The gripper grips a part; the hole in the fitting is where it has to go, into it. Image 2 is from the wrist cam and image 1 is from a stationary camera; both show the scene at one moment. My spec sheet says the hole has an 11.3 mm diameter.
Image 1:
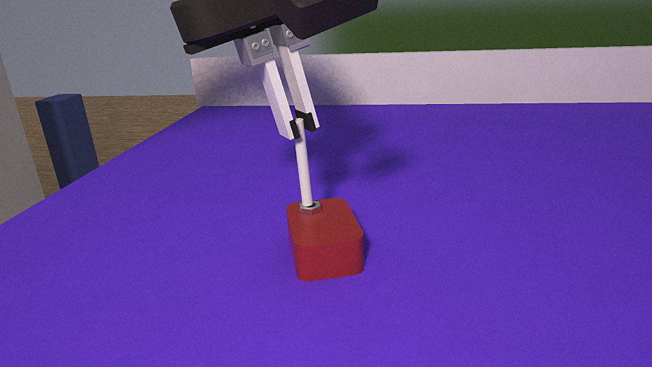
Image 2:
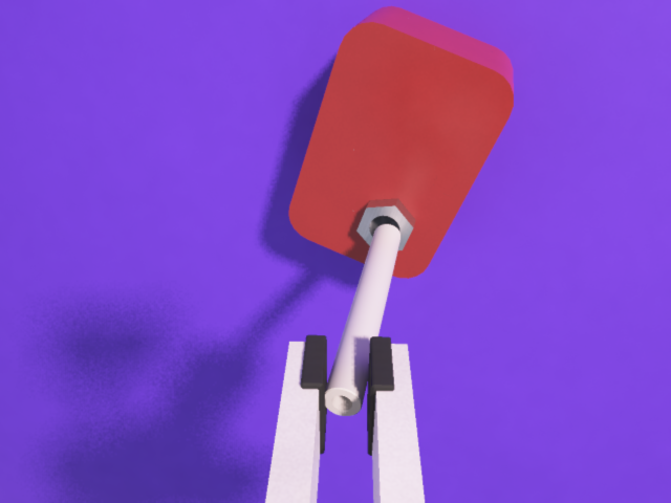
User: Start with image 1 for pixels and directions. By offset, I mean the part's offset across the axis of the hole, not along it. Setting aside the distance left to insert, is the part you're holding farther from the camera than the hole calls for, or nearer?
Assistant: Farther
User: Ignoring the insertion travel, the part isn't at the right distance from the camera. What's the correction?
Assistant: Bring it closer to the camera.
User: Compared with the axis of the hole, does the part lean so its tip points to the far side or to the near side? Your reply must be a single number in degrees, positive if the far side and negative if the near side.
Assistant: 1
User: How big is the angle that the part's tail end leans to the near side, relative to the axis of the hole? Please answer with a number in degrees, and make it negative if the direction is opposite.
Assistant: 1
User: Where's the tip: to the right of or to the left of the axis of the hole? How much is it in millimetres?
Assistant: Left, 2.1 mm
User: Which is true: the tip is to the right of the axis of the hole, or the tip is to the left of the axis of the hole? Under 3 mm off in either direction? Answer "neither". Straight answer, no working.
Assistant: neither
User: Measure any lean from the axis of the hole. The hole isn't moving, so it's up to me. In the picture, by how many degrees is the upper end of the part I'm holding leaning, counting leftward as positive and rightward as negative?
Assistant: 3°
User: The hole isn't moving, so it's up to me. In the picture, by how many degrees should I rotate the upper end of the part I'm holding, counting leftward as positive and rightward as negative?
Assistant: -3°
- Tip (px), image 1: (307, 203)
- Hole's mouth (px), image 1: (309, 204)
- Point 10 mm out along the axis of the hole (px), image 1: (309, 194)
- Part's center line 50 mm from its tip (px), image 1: (301, 152)
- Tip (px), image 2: (387, 236)
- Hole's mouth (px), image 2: (384, 229)
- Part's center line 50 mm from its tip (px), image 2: (363, 324)
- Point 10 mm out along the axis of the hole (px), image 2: (379, 243)
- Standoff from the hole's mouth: 0.4 mm
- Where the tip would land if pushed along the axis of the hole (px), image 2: (387, 235)
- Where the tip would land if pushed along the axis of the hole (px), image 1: (307, 204)
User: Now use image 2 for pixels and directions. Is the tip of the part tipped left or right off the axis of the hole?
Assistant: Left
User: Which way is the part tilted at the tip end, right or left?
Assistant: Left
